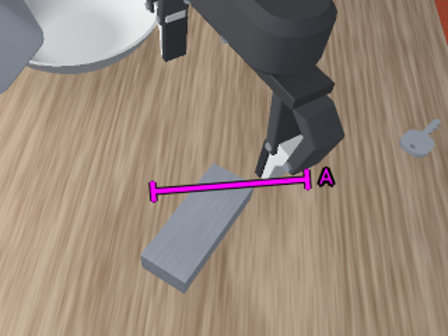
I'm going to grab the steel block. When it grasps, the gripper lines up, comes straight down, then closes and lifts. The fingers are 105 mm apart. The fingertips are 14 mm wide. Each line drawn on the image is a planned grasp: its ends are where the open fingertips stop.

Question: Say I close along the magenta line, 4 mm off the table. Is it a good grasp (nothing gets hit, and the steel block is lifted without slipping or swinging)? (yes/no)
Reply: no
